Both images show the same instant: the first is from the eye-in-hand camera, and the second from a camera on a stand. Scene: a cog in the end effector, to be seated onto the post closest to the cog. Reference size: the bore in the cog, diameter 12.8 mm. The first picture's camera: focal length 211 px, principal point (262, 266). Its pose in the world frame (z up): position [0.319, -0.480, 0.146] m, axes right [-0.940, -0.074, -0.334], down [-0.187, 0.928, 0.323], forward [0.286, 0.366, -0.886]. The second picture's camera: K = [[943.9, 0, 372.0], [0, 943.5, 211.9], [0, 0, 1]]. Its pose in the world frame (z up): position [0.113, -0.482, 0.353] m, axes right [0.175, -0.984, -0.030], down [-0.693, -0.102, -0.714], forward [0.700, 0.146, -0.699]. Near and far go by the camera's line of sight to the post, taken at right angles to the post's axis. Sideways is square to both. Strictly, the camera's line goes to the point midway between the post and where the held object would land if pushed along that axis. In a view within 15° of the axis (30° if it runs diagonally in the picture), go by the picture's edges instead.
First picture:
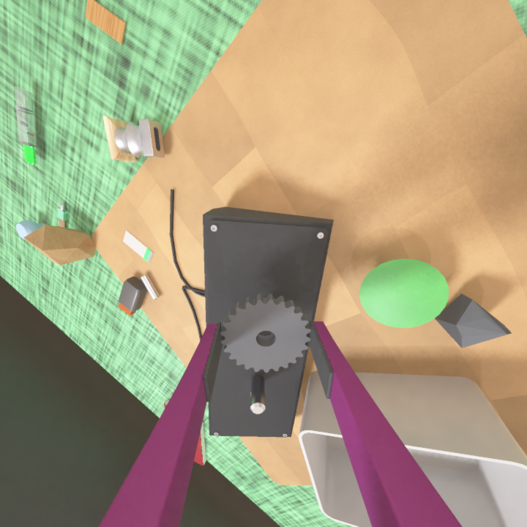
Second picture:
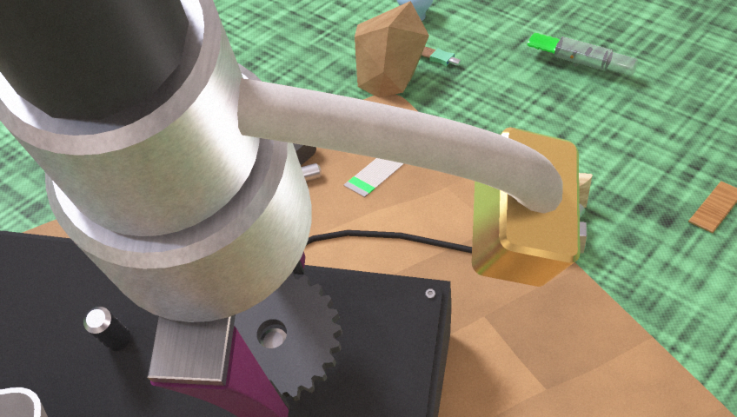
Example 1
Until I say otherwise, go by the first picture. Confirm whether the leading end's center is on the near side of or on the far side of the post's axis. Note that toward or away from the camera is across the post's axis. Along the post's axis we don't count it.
near side
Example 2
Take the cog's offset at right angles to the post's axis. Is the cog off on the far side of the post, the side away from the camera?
No
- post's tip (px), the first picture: (265, 330)
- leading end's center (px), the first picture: (265, 331)
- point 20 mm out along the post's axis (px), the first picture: (266, 352)
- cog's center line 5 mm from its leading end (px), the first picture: (265, 336)
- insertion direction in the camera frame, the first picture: [-0.02, -0.37, 0.93]
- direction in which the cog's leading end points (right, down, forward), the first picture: [-0.02, -0.37, 0.93]
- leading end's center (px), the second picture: (274, 338)
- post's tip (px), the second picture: (273, 340)
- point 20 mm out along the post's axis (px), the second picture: (264, 326)
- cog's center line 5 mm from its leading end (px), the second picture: (272, 335)
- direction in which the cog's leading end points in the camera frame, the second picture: [0.09, 0.42, 0.90]
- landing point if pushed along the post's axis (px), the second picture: (276, 340)
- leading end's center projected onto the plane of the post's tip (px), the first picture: (265, 328)
